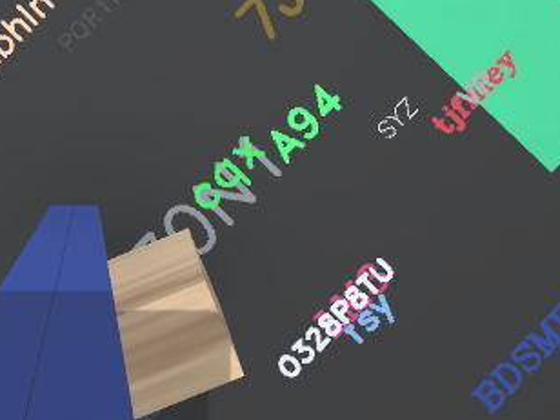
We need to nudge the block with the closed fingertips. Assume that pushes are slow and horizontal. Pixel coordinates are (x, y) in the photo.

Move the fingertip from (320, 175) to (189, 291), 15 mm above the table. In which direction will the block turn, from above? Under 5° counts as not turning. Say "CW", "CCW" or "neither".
neither
